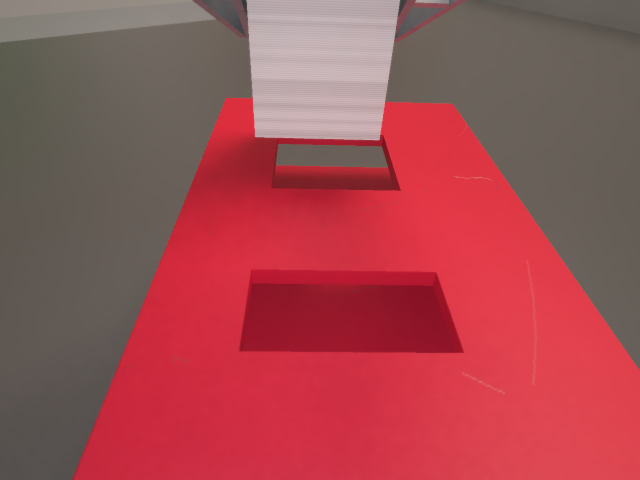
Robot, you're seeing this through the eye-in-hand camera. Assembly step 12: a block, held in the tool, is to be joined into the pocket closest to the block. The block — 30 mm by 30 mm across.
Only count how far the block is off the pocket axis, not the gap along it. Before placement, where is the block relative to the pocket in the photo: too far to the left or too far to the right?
It's too far to the left.

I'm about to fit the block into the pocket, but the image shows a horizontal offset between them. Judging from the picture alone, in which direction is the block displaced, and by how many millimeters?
Left, 5.2 mm.

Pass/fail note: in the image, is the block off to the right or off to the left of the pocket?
Off to the left

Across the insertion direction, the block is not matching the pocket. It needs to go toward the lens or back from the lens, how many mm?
Toward the lens, 1.4 mm.

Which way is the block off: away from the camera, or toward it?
away

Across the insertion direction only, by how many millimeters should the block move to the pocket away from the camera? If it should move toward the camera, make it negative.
-1.4 mm

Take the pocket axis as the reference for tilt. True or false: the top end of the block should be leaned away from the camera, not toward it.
True

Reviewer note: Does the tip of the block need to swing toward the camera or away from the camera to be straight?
The tip needs to swing 4° toward the camera.

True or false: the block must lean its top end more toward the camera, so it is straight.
False
